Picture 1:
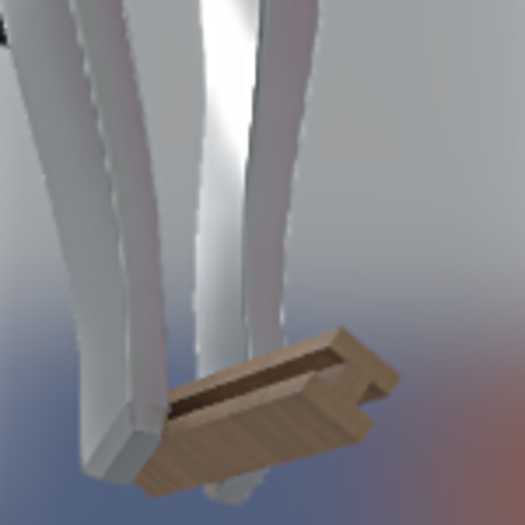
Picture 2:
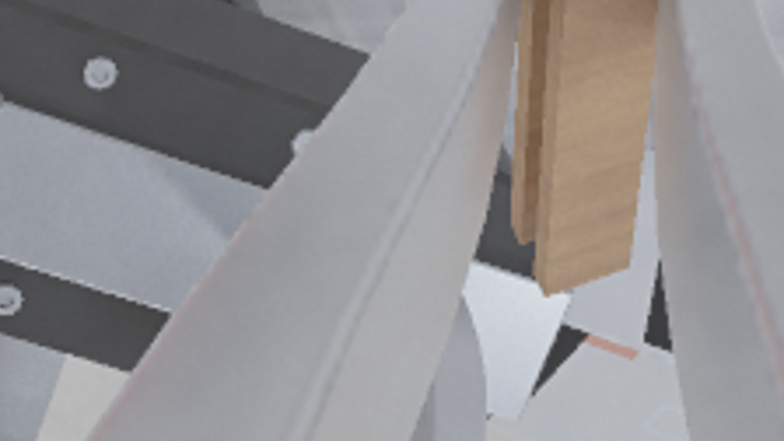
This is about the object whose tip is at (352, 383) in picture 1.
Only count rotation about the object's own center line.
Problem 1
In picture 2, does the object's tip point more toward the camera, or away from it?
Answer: away

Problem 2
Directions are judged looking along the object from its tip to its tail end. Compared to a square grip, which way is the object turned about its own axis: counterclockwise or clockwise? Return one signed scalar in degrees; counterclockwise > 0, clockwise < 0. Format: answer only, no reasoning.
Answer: -27

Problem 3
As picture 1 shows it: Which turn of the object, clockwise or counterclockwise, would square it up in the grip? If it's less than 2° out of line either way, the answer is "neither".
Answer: counterclockwise

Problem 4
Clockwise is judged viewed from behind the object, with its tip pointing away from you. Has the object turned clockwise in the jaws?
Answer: no

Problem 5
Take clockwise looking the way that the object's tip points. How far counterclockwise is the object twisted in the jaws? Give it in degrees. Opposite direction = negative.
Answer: 27
